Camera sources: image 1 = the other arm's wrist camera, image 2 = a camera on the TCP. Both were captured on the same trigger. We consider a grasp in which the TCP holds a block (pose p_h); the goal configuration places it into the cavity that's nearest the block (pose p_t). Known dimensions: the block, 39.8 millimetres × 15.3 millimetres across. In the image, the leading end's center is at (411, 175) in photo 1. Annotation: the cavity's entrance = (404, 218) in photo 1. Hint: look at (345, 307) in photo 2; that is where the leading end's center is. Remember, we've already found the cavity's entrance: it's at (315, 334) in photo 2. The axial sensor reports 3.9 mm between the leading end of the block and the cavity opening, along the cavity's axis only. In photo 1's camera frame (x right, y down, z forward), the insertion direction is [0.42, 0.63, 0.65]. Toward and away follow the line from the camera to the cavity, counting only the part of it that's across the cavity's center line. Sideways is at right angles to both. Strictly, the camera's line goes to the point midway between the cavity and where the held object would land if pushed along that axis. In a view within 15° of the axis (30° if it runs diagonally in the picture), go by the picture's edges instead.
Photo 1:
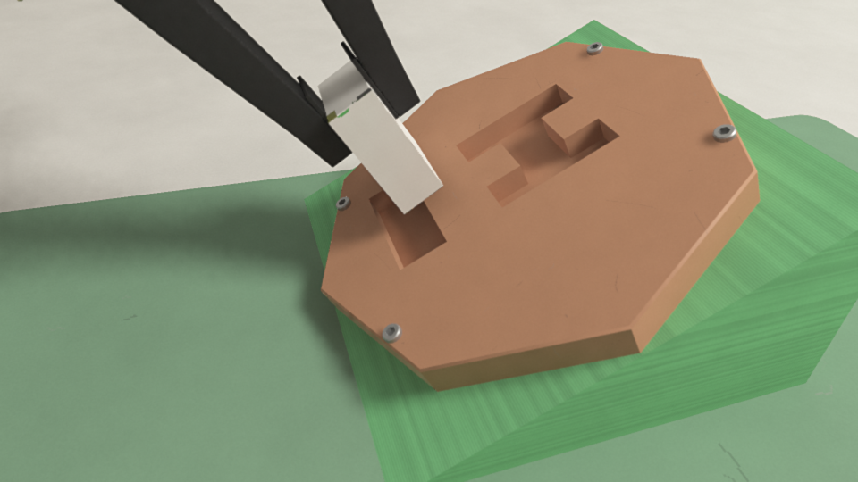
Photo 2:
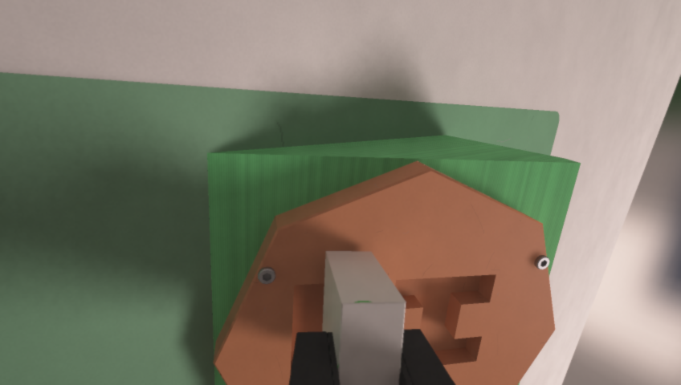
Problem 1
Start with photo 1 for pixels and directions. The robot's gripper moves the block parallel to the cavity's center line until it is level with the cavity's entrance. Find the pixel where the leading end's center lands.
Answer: (415, 183)

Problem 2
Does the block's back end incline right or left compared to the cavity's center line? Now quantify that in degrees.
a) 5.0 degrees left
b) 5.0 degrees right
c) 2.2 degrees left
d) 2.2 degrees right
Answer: a

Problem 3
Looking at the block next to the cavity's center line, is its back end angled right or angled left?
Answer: left

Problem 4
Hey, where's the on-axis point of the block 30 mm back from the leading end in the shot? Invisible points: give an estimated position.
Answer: (357, 108)

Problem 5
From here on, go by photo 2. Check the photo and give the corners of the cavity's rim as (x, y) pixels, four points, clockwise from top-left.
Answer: (294, 285), (342, 282), (334, 378), (289, 383)

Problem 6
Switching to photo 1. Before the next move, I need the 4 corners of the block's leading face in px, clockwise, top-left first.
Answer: (383, 167), (416, 142), (443, 186), (404, 214)

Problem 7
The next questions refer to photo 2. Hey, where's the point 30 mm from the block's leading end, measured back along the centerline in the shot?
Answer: (362, 360)

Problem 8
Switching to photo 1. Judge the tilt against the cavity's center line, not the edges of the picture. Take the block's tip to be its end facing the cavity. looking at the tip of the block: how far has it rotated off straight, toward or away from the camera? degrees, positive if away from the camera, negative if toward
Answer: -9.1°

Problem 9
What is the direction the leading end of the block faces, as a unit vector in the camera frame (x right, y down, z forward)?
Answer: [0.54, 0.66, 0.52]

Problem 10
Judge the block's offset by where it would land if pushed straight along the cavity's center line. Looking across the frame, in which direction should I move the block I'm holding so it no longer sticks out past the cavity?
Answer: To the left.

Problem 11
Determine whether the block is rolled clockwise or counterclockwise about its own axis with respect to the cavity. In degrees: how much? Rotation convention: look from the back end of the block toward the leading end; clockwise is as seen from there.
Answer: 0.0 degrees

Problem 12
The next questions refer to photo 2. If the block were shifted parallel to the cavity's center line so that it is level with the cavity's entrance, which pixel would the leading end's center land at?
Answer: (342, 300)

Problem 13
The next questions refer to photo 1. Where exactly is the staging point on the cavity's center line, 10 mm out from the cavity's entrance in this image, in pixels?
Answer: (390, 198)

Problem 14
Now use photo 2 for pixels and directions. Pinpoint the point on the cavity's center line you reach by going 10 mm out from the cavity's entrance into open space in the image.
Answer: (320, 354)

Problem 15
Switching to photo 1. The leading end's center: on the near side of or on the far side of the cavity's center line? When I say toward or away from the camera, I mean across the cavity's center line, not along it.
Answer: far side

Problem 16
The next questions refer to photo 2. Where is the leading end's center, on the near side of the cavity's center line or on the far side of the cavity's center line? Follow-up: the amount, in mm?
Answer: near side, 10 mm

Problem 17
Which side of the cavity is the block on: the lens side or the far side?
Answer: the lens side
